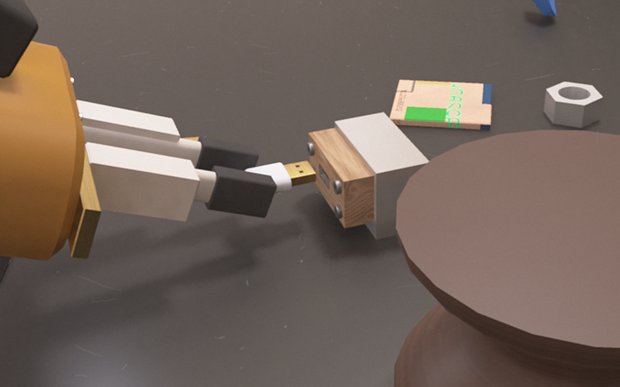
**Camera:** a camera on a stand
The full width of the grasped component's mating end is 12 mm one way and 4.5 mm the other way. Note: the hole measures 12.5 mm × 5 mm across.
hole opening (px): x=324, y=176
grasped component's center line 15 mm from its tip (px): x=279, y=177
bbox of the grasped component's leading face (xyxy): [307, 160, 316, 181]
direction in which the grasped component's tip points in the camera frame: [0.95, -0.20, 0.25]
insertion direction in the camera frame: [0.95, -0.20, 0.25]
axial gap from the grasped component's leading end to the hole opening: 5.6 mm
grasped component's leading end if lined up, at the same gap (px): x=312, y=178
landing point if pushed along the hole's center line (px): x=323, y=168
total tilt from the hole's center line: 0 degrees
